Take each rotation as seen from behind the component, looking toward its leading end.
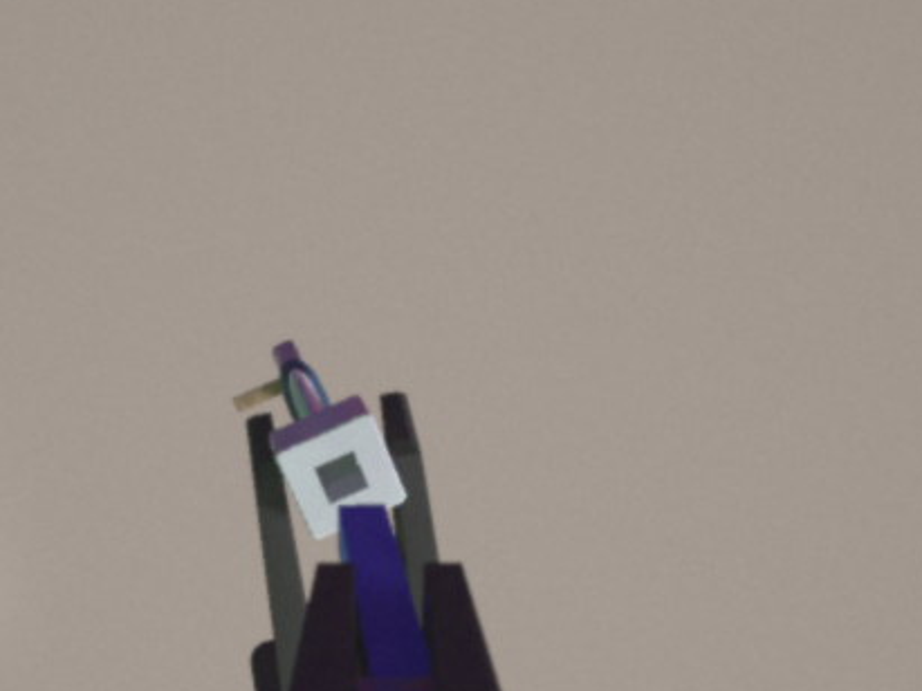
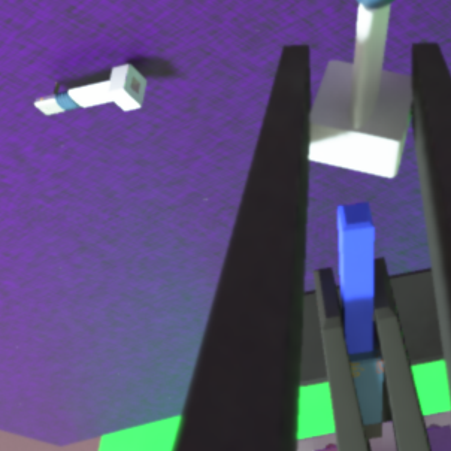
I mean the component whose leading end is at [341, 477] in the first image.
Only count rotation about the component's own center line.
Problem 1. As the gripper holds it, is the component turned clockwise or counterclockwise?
clockwise
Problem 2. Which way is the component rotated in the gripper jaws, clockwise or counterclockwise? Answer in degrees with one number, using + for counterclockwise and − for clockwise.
-14
